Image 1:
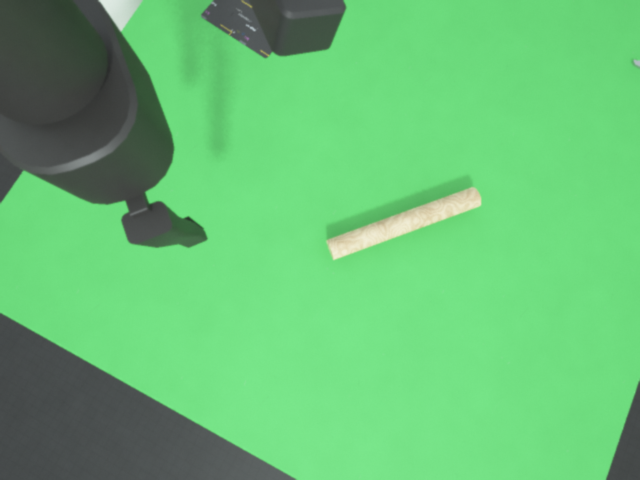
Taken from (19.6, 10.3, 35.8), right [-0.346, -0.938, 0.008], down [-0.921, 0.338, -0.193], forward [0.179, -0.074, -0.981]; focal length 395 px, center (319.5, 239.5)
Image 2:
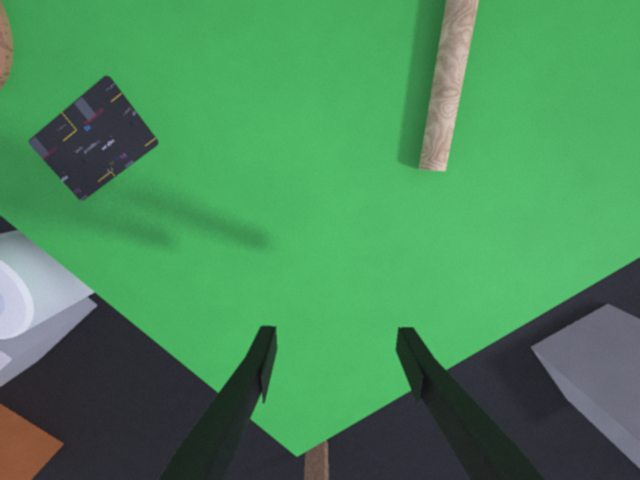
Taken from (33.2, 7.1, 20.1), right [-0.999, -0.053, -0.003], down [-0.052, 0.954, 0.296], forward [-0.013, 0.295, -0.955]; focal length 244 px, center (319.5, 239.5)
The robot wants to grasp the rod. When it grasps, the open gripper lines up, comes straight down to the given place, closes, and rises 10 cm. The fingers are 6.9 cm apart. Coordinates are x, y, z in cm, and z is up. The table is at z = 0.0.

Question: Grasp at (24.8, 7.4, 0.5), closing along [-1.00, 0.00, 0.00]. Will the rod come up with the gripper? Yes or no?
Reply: Yes
